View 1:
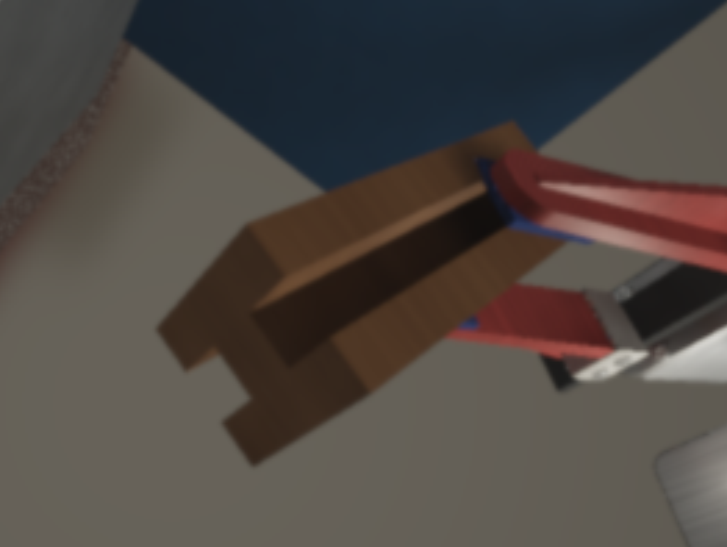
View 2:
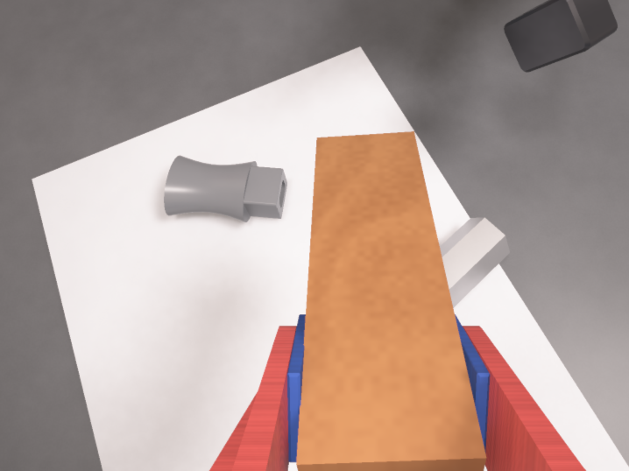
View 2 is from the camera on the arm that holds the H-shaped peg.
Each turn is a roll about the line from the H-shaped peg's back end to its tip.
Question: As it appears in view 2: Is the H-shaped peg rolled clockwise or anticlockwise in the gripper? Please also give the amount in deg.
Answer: 4° anticlockwise
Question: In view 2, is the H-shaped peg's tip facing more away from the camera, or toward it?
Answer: away
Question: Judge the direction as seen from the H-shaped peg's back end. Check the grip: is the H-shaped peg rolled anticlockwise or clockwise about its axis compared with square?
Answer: anticlockwise
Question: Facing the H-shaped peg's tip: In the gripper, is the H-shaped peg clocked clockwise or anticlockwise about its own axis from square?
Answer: clockwise
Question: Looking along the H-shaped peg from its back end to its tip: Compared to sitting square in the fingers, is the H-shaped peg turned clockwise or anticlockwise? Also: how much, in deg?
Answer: 4° anticlockwise
